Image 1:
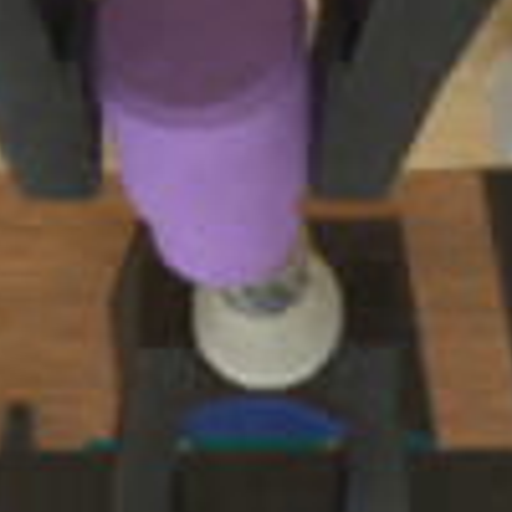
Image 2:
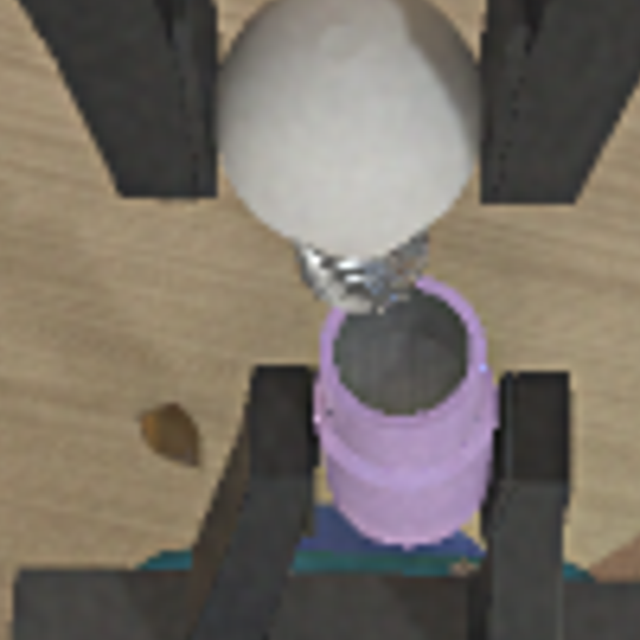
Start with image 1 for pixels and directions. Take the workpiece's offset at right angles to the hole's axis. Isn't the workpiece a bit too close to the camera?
No
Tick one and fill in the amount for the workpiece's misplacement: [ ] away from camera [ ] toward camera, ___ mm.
Away from camera, 3 mm
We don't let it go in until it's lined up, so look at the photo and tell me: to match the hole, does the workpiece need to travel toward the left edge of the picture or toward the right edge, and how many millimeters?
Toward the left edge, 4 mm
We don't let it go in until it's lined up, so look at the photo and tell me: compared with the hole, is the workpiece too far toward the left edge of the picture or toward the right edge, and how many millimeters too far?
Toward the right edge, 4 mm
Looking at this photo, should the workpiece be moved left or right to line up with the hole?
It should be moved left.
